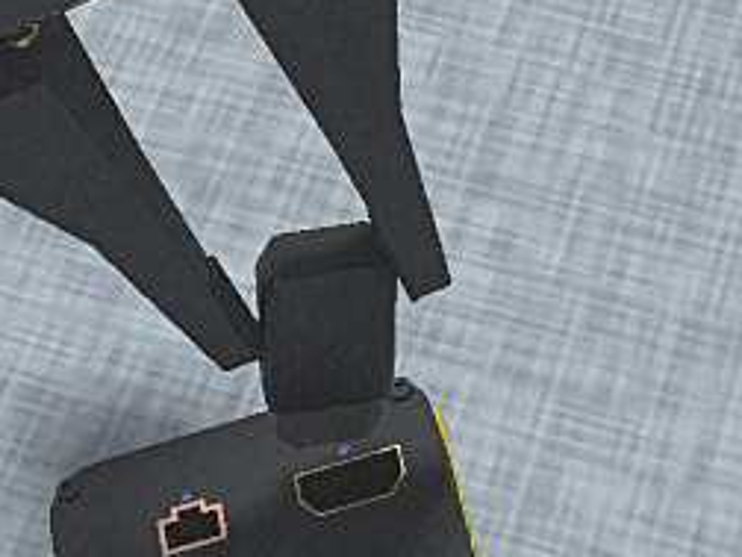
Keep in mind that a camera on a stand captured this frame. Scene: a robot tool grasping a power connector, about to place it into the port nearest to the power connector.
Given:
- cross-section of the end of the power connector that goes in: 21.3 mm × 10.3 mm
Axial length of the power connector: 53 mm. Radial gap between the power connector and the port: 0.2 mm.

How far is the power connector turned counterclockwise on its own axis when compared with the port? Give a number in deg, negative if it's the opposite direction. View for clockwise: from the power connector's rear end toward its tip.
0
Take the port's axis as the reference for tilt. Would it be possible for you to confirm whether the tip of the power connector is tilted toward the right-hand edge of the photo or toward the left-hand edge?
It is tilted toward the left-hand edge.
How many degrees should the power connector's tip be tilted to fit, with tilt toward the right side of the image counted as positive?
13°
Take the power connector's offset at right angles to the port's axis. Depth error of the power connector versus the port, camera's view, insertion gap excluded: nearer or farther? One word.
farther
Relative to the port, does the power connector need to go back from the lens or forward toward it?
Forward toward the lens, 4.6 mm.
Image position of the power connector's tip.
[327, 424]
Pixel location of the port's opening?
[351, 482]
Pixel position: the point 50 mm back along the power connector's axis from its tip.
[325, 259]
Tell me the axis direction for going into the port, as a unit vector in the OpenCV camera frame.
[0.33, 0.48, 0.81]
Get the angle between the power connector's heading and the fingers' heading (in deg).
20 deg
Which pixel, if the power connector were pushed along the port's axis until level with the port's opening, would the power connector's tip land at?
[345, 465]
